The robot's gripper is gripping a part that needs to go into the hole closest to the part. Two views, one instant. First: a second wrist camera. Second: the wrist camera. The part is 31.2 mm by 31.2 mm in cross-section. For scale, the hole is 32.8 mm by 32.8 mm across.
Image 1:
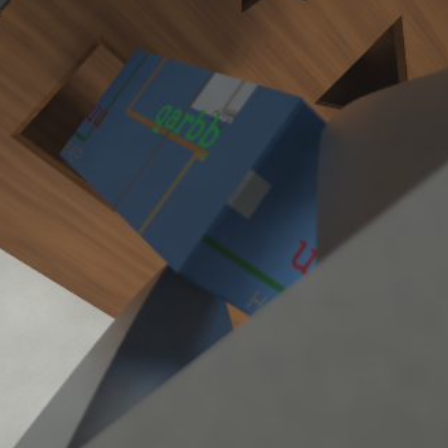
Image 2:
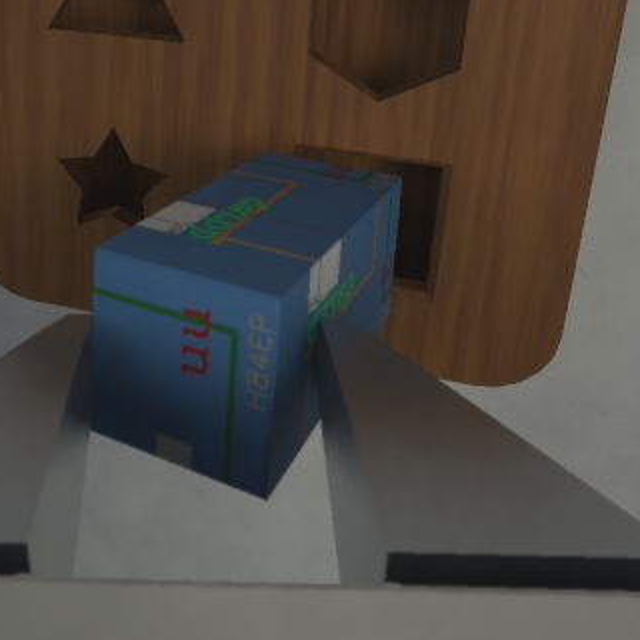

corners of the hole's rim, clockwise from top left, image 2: (300, 150), (444, 170), (426, 295), (290, 272)

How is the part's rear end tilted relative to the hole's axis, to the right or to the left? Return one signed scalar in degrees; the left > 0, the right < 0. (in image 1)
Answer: -16

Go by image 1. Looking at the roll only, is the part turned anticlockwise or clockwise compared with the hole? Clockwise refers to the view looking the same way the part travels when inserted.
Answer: anticlockwise
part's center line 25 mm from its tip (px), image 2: (286, 267)

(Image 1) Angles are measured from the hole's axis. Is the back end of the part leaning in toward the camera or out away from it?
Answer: toward

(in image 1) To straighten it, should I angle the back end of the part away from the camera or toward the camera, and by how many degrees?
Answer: Away from the camera, 3 degrees
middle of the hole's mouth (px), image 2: (364, 223)
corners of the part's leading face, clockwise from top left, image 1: (135, 52), (218, 123), (153, 212), (62, 152)
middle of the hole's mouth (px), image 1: (108, 130)
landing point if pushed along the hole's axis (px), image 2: (331, 202)
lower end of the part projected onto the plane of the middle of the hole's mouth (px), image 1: (139, 119)
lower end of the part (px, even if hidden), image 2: (326, 230)
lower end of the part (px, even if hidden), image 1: (145, 136)
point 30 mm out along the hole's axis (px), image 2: (357, 288)
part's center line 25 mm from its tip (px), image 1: (185, 161)

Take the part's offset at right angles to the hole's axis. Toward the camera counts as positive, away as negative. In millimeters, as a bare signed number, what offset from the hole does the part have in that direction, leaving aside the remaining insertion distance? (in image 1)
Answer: 1.2

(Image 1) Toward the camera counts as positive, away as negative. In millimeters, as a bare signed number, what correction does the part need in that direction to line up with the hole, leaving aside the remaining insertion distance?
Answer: -1.2
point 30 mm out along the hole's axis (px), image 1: (115, 172)
